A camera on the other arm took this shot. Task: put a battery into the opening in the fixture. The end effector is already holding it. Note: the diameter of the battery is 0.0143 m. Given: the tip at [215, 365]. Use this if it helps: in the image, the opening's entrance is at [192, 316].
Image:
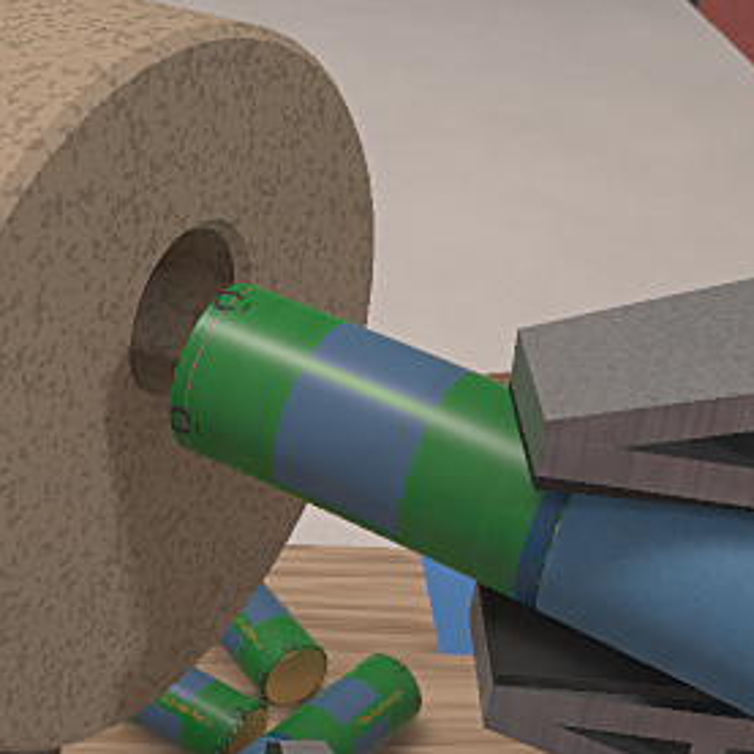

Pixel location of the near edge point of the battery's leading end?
[178, 352]
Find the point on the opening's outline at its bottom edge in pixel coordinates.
[161, 399]
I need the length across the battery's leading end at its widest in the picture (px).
176 px
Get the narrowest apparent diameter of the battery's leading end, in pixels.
75 px
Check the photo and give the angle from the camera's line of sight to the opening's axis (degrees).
59 degrees
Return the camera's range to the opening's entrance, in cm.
12.6 cm
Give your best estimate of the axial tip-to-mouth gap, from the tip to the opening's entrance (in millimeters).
6 mm
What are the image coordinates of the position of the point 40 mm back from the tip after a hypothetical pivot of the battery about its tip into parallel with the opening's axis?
[675, 564]
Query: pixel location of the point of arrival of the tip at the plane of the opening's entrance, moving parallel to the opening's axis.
[154, 341]
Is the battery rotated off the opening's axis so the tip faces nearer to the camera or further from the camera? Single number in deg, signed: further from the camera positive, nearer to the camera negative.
-5
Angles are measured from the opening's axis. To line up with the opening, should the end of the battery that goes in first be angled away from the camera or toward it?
away
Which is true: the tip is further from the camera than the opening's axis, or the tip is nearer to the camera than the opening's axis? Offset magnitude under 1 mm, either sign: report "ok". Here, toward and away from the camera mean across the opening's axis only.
nearer
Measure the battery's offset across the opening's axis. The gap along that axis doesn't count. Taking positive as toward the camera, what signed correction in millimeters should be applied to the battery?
-4 mm
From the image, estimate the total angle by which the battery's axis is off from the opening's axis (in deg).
5 degrees
